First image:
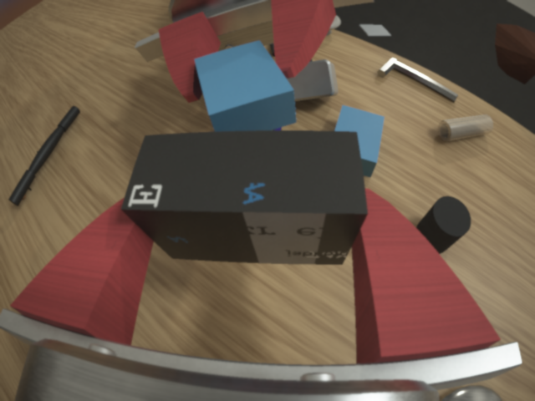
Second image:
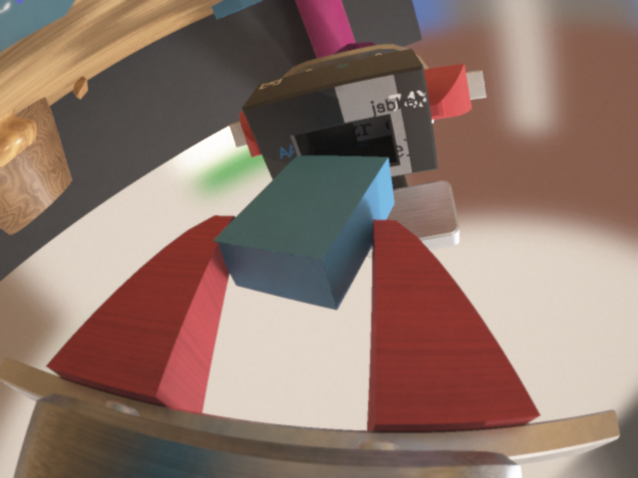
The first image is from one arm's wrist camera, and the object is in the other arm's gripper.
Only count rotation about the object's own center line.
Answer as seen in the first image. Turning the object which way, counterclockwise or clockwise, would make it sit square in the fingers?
counterclockwise

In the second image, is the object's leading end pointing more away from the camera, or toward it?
away

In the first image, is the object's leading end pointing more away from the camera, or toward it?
toward
